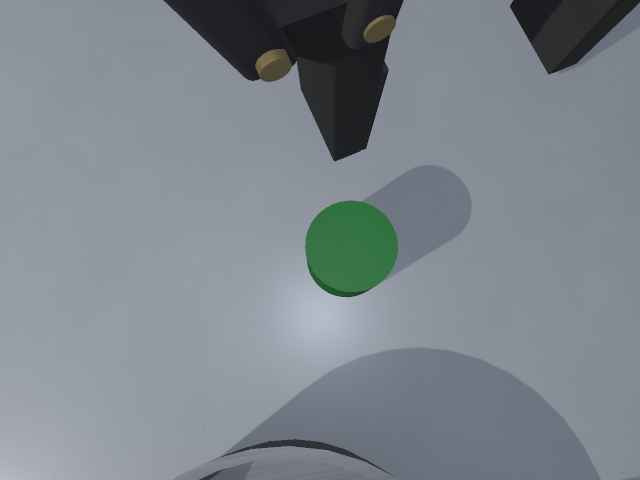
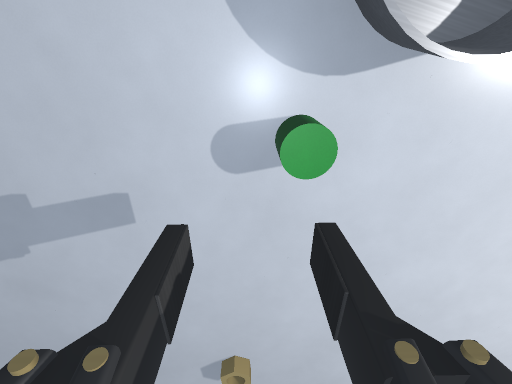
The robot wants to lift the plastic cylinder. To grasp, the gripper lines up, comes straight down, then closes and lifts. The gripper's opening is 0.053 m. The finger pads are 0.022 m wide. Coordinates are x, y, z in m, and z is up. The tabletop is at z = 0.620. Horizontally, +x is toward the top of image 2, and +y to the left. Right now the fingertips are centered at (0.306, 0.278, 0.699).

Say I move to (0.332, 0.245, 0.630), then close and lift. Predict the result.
It's held firmly, and lifts cleanly.

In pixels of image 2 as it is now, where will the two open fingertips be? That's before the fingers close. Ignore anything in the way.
(260, 143) and (342, 143)

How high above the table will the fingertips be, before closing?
0.010 m

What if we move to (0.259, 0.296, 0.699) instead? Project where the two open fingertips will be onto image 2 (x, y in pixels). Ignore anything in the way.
(167, 316) and (268, 314)

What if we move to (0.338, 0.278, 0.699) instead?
(181, 177) and (320, 176)
